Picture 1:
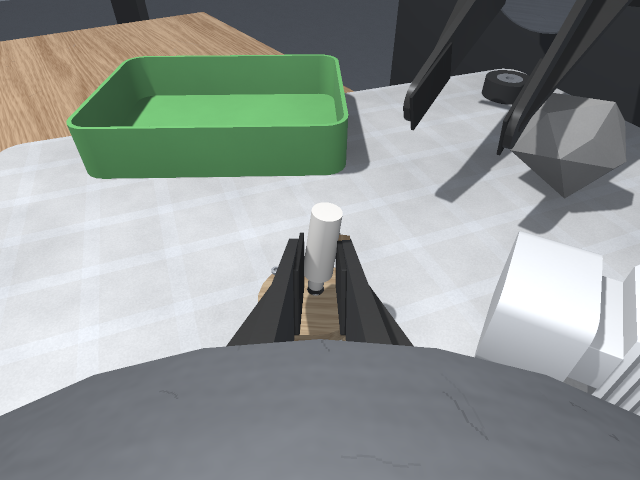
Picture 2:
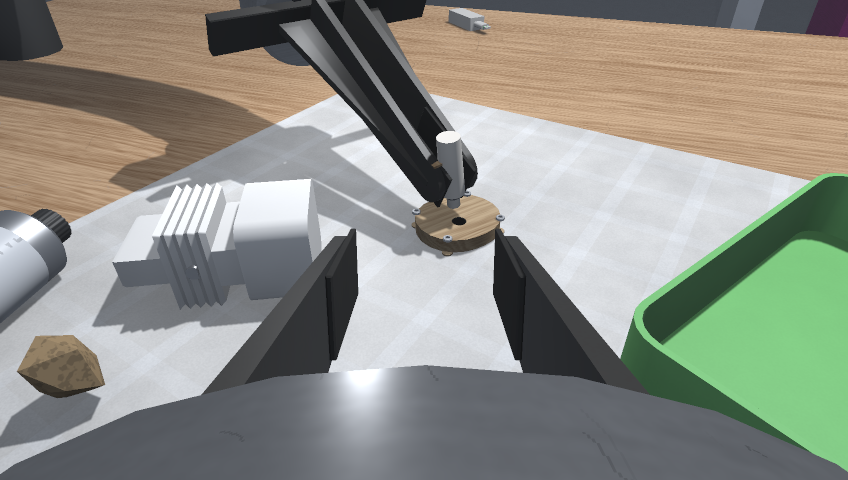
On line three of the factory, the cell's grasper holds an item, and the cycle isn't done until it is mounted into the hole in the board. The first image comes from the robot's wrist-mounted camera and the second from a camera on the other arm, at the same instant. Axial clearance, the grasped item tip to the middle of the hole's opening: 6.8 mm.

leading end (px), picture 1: (315, 285)
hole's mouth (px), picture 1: (315, 289)
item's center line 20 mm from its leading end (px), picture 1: (321, 247)
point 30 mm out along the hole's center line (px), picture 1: (315, 232)
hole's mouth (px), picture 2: (459, 221)
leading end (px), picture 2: (453, 205)
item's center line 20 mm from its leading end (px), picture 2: (450, 168)
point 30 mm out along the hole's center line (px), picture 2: (461, 164)
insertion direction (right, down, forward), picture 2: [0.01, 0.81, 0.59]
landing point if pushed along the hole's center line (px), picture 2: (453, 217)
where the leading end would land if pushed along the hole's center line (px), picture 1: (315, 296)

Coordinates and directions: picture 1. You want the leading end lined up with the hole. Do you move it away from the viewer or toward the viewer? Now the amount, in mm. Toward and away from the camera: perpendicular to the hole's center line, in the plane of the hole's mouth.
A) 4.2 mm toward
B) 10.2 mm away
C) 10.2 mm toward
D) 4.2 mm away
D

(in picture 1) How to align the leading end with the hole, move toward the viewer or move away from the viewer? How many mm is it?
4.2 mm away

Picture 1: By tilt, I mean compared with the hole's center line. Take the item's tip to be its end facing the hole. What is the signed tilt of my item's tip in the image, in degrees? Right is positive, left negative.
-7°
